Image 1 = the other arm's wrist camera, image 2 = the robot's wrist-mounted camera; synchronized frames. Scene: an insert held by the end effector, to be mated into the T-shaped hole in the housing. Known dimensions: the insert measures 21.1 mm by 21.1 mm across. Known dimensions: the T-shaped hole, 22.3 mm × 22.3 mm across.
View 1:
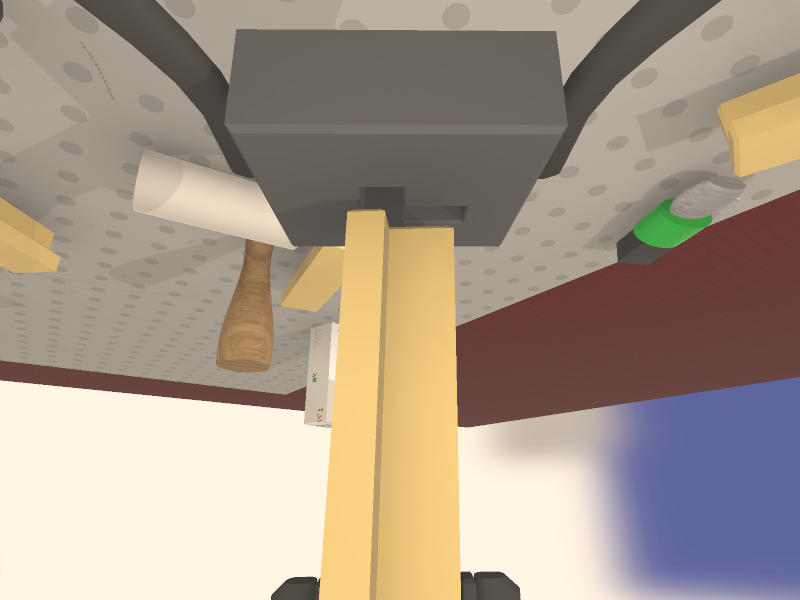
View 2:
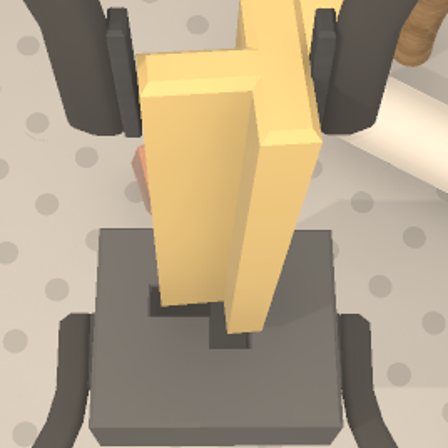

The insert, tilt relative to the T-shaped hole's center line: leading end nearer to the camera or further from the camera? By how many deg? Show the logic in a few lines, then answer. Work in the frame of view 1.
If it were straight, the insert would be seen about 65° from end-on
It's seen about 61° from end-on
Its tail end leans 65 - 61 = 4° nearer to the camera, so its leading end points further from the camera
So: 4 degrees further
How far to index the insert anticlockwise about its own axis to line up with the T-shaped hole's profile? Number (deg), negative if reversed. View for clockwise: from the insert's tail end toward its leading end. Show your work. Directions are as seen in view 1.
Across its leading end, its midline runs from [362, 232] to [447, 229]
Matched to the T-shaped hole, that would run from [362, 229] to [447, 232]
So it's rolled about 6° anticlockwise
So: -6
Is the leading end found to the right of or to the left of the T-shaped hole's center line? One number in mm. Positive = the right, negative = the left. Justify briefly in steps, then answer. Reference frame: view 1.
Leading end at [404, 230], T-shaped hole at [413, 214]
Gap along the axis ≈ 3.5 mm
Pushed straight in, it lands at [404, 216]
Its miss has a component of 8.5 px to the left
Scale that way ≈ 4.53 px/mm
Offset = 8.5 / 4.53 = 1.9 mm
So: -1.9
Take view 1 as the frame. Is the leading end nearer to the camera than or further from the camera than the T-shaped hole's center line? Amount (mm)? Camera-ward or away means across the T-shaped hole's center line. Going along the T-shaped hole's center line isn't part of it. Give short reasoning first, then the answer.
View 1: leading end at [404, 230], T-shaped hole at [413, 214]
View 2: leading end at [208, 291], T-shaped hole at [200, 300]
Let g be the gap along the axis, d the offset away from view 1's camera, and s the offset to the right in view 1
s ≈ -1.9 mm
In view 1 it looks 3.4 mm out along the axis: 0.89 g + 0.46 d = 3.4
In view 2 it looks 2.0 mm out along the axis: 0.39 g + 0.92 d = 2.0
Solving: g = 3.5 mm, d = 0.7 mm
So: 0.7 mm further
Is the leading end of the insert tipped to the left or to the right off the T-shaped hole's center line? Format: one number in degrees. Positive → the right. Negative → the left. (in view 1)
1
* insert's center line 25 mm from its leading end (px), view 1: [402, 341]
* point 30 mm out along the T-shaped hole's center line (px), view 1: [414, 350]
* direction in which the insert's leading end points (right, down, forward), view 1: [0.02, -0.94, 0.34]
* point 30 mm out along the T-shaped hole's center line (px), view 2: [198, 237]
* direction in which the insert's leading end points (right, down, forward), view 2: [-0.07, 0.27, 0.96]
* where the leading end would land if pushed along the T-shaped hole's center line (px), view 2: [208, 297]
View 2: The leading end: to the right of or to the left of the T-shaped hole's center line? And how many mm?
1.9 mm right
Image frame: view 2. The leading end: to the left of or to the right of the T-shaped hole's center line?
right
